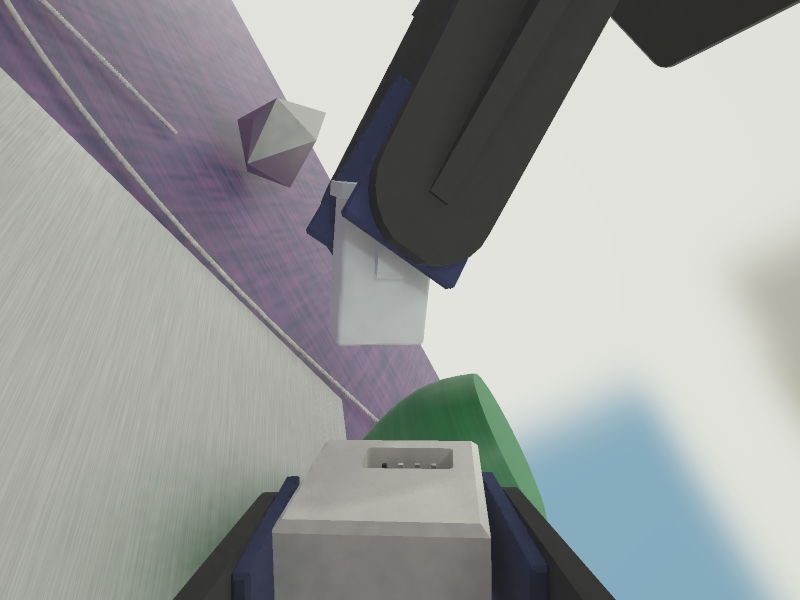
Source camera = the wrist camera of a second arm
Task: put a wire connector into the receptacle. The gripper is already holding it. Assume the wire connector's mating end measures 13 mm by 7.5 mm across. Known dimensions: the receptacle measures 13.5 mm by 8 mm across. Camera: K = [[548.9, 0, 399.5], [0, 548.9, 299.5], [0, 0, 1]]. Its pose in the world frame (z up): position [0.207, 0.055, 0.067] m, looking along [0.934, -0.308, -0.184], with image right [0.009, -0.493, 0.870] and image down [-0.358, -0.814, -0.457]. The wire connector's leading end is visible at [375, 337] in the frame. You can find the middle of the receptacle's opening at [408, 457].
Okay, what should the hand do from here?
Swing the wire connector's back end 6° left and 7° away from the camera, pivoting on its leading end. Roll it 22° clockwise, as seen from its back end. Move the wire connector 4.5 mm right and 1.0 mm towards the camera. Then slide it straight in.
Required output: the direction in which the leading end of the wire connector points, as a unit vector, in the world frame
[-0.14, -0.82, -0.56]
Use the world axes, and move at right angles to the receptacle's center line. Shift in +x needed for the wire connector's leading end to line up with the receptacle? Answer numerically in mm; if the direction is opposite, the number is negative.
-0.8
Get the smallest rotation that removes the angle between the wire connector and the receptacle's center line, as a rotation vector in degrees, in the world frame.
[-6, 5, -5]
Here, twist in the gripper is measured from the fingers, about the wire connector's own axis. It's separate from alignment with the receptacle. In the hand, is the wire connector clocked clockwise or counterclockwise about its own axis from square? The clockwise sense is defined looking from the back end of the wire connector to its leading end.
clockwise
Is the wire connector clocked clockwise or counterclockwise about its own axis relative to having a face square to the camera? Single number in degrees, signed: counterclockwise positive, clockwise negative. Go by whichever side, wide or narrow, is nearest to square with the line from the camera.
16
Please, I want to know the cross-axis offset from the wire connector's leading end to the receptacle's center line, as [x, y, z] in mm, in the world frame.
[-0.8, -1.9, 4.1]
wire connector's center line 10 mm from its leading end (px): [380, 271]
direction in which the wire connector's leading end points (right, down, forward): [-0.09, 0.97, 0.22]
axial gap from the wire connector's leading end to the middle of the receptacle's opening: 18.2 mm
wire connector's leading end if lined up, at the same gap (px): [405, 337]
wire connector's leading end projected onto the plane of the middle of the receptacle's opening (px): [378, 456]
